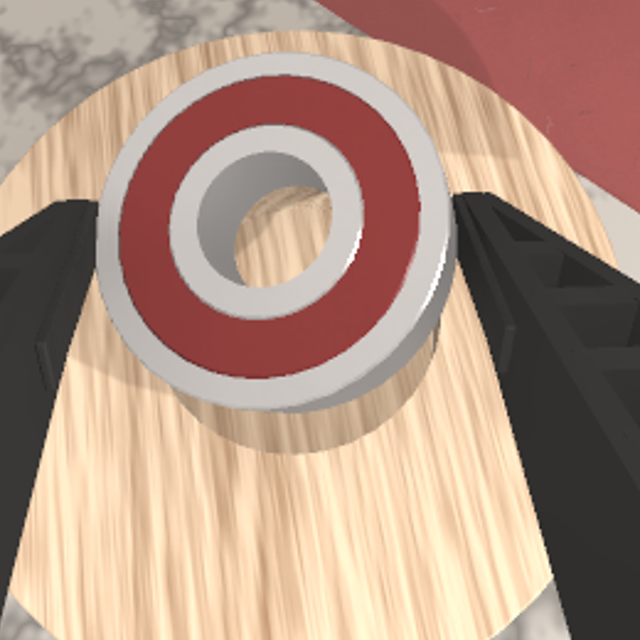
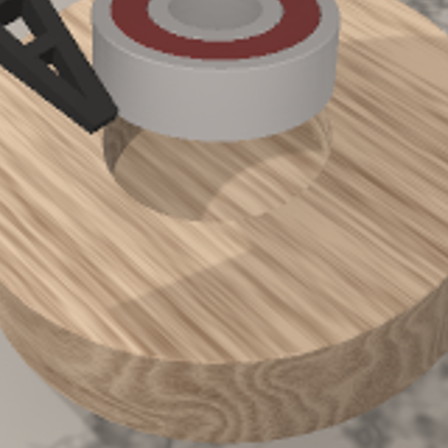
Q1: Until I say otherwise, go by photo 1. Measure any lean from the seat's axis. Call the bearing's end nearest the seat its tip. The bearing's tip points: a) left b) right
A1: b

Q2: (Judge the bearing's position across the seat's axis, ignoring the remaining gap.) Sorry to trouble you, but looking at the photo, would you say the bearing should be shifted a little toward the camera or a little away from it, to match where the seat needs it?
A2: toward

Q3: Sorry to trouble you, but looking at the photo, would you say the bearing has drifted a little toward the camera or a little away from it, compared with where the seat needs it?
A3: away

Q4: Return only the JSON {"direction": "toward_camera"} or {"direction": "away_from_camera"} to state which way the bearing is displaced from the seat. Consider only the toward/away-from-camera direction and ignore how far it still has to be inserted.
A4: {"direction": "away_from_camera"}

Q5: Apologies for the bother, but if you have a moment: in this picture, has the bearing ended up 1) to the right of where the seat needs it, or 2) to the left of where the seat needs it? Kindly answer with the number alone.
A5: 1

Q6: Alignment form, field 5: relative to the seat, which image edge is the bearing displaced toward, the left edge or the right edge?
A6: Right edge

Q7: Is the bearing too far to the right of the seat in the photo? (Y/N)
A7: Y

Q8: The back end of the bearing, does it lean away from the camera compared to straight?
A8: No

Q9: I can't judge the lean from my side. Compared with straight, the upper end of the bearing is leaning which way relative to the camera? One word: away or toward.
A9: toward
